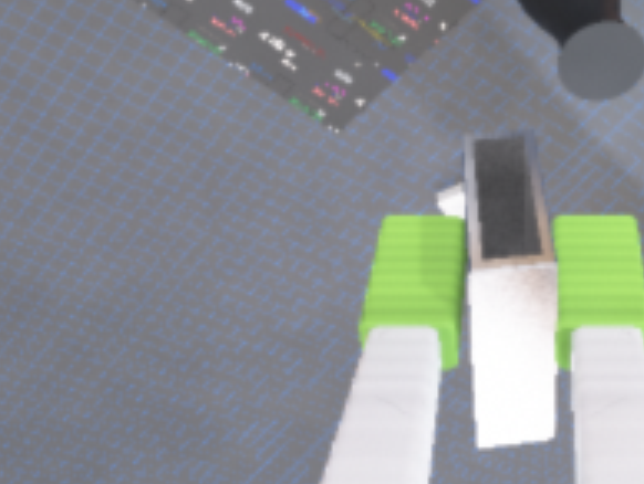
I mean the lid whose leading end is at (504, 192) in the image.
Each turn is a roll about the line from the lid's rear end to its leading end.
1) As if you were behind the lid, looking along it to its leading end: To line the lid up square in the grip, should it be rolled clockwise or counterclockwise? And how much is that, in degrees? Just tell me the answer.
counterclockwise, 7 degrees
